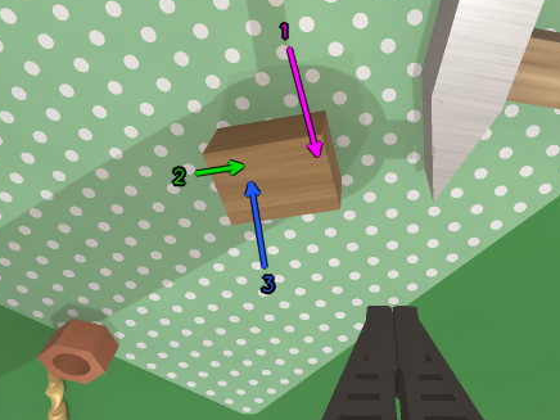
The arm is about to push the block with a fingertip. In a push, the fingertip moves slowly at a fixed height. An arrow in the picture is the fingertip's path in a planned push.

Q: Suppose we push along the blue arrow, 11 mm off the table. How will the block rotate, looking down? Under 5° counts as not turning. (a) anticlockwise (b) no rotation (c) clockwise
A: c
